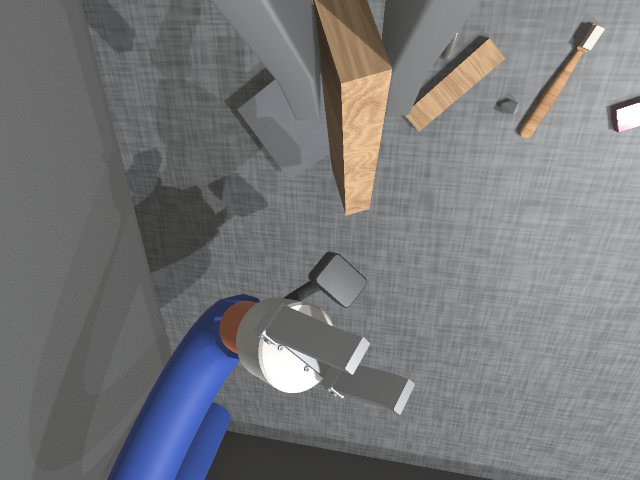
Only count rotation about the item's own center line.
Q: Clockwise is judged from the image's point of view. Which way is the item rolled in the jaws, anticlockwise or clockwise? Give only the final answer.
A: Anticlockwise
